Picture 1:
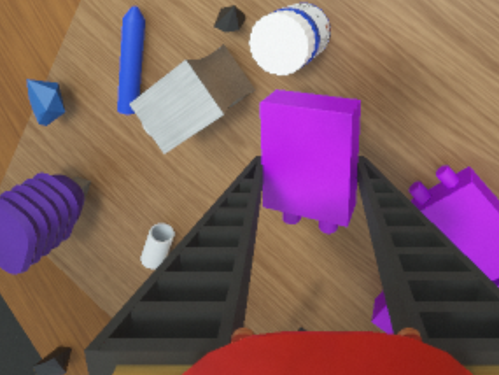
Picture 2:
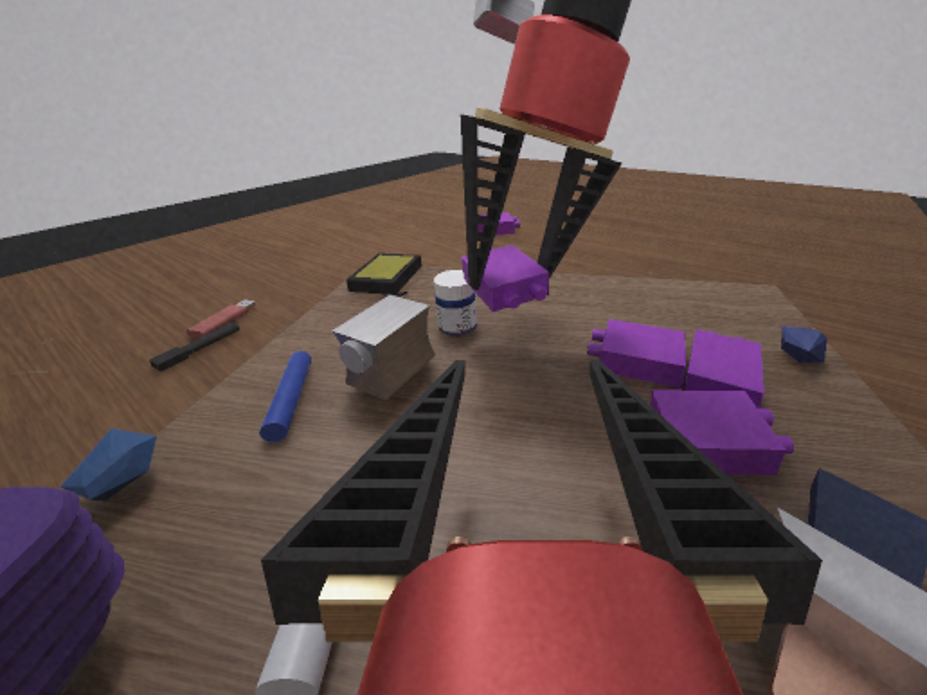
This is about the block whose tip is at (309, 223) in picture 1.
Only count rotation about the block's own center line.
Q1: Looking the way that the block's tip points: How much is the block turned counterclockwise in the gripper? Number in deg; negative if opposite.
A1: -20
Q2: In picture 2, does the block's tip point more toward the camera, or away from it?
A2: toward
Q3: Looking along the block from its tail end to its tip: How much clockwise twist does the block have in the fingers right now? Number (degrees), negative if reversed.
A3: 20
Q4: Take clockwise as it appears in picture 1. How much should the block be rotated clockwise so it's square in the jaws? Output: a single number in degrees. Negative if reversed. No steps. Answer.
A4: -20
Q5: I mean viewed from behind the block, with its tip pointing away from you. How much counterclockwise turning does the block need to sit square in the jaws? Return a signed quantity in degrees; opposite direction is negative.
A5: 20
